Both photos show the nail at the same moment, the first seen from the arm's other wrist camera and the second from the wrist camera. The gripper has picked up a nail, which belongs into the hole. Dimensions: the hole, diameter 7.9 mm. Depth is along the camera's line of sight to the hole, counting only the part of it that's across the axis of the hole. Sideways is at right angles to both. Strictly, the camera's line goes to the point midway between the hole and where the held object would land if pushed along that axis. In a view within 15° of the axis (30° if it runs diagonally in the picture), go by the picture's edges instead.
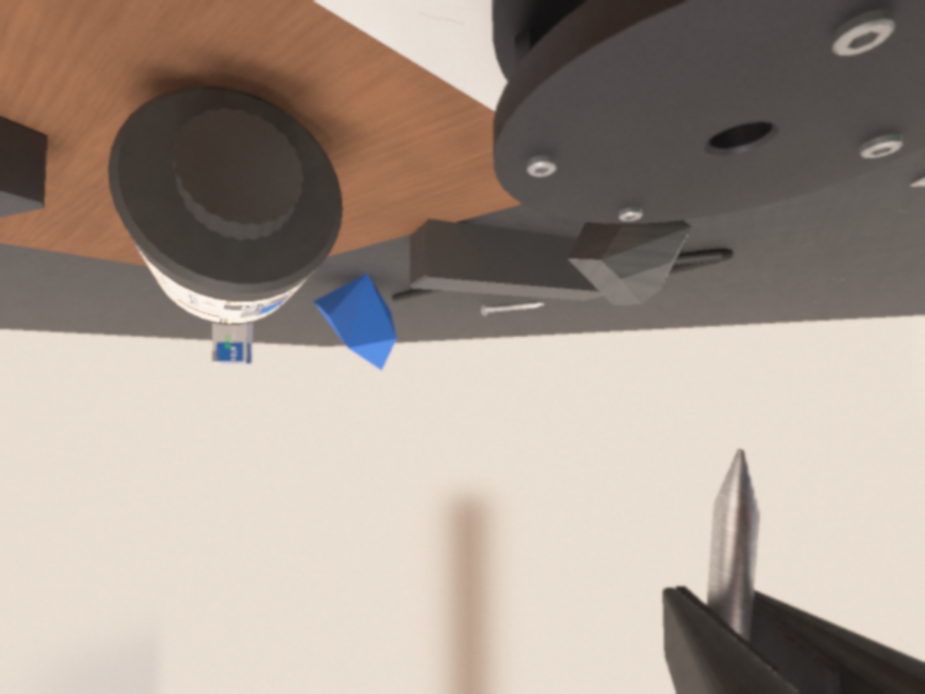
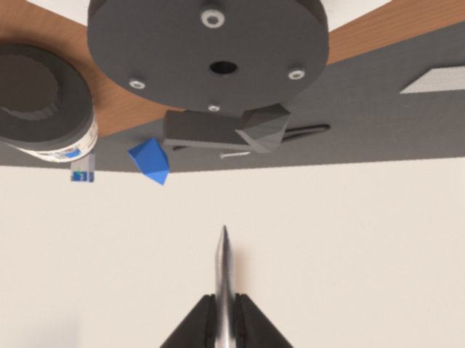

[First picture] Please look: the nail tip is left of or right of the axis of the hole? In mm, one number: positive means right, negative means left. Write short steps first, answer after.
Tip at (740, 450), hole at (739, 139)
Gap along the axis ≈ 45.0 mm
Pushed straight in, it lands at (728, 149)
Its miss has a component of 11.9 px left
Scale that way ≈ 8.15 px/mm
Offset = 11.9 / 8.15 = 1.5 mm
Answer: -1.5
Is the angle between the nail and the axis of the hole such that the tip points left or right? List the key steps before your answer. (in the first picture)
Tip at (740, 450)
20 mm back along its center line: (731, 577)
If it were straight, that would be at (746, 591)
The difference has a component of 16.0 px left
At about 8.2 px/mm, that's 16.0 / 8.2 = 2.0 mm
Its tail end leans asin(2.0 / 20) = 6° that way, so its tip points right
Answer: Right
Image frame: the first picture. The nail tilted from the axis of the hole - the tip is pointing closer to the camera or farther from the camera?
Closer
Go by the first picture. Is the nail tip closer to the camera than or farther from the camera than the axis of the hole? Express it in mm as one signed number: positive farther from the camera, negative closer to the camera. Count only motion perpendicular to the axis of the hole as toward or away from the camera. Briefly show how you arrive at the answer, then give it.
The first picture: tip at (740, 450), hole at (739, 139)
The second picture: tip at (224, 225), hole at (223, 70)
Let g be the gap along the axis, d the offset away from the first picture's camera, and s the offset to the right in the first picture
s ≈ -1.5 mm
In the first picture it looks 42.0 mm out along the axis: 0.91 g + 0.41 d = 42.0
In the second picture it looks 0.2 mm across the axis (right is positive): 0.57 d + 0.82 s = 0.2
Solving: g = 45.0 mm, d = 2.5 mm
Answer: 2.5
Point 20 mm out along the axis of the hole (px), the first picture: (745, 276)
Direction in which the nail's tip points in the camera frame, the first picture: [0.00, -0.99, -0.12]
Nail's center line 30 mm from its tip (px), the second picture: (225, 319)
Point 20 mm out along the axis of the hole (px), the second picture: (223, 138)
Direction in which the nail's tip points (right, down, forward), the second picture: [0.00, -0.99, -0.12]
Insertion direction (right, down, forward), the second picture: [-0.01, -1.00, 0.06]
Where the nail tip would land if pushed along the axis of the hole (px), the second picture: (223, 74)
